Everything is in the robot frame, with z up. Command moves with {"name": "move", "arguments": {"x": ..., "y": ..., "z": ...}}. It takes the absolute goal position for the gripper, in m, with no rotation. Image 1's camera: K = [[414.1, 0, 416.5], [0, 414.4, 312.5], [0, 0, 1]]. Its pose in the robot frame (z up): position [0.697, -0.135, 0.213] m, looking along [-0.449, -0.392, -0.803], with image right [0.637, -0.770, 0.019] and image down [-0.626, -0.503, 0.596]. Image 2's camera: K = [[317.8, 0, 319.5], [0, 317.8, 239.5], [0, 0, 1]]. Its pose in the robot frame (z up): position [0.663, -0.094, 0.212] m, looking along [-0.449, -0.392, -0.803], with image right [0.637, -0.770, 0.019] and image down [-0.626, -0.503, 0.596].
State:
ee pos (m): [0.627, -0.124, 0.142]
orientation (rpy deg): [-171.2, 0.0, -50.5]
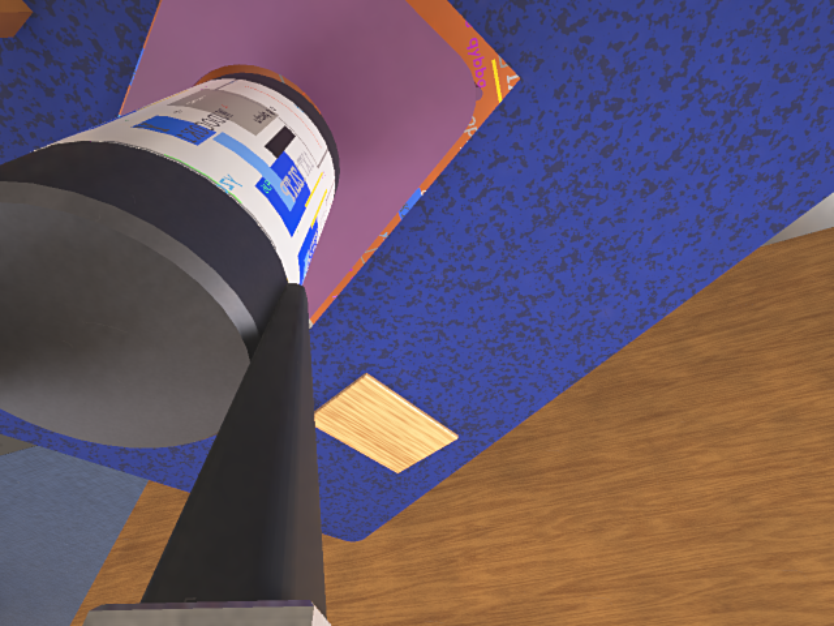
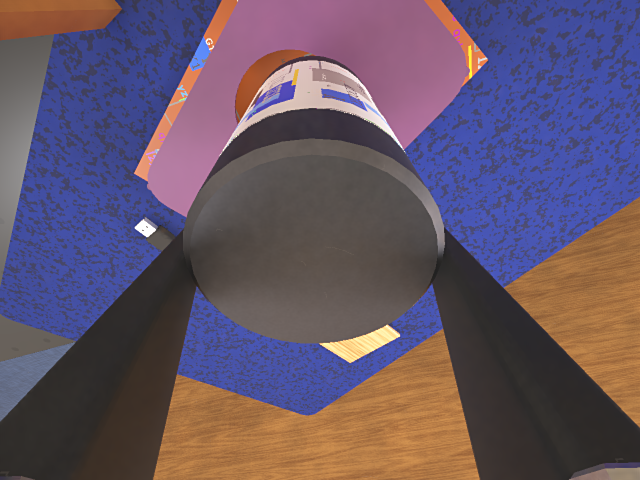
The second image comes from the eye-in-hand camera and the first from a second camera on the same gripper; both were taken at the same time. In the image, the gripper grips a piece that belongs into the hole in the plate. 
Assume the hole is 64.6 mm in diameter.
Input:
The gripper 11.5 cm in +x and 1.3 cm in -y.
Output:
{"name": "move", "arguments": {"x": 0.742, "y": -0.137, "z": 0.142}}
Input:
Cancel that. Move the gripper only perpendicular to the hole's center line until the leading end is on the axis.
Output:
{"name": "move", "arguments": {"x": 0.616, "y": -0.119, "z": 0.142}}
